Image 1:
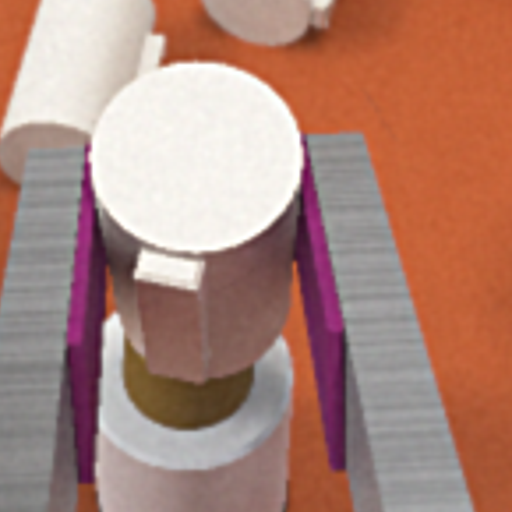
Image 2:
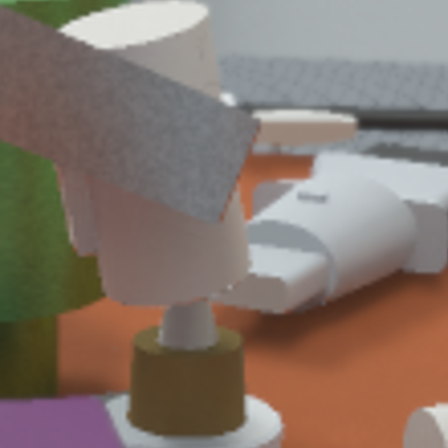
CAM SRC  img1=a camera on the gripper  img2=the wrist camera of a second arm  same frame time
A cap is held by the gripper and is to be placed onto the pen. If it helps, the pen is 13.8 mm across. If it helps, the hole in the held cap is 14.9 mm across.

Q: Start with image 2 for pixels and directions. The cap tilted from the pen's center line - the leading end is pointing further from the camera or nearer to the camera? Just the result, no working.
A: Further
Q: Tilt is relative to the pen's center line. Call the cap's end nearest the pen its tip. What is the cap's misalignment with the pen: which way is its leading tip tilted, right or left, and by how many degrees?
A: Right, 10.6 degrees
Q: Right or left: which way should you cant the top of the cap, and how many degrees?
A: Right, 10.6 degrees
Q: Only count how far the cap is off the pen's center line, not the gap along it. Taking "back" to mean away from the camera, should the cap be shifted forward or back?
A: back
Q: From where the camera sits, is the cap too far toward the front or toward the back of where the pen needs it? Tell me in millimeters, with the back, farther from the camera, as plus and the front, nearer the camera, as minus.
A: -2.5 mm
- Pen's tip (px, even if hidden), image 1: (185, 286)
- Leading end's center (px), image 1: (203, 294)
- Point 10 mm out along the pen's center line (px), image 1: (183, 224)
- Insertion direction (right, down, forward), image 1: [0.02, 0.70, 0.72]
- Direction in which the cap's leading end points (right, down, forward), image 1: [0.02, 0.54, 0.84]
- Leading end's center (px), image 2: (178, 278)
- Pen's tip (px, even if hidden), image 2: (188, 286)
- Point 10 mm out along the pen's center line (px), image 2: (189, 200)
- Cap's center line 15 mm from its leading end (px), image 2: (153, 150)
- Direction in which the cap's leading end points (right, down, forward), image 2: [0.18, 0.91, 0.38]
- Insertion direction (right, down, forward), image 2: [-0.01, 0.95, 0.31]
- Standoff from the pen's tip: 1.8 mm
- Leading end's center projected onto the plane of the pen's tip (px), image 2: (177, 293)
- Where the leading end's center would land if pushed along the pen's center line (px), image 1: (203, 304)
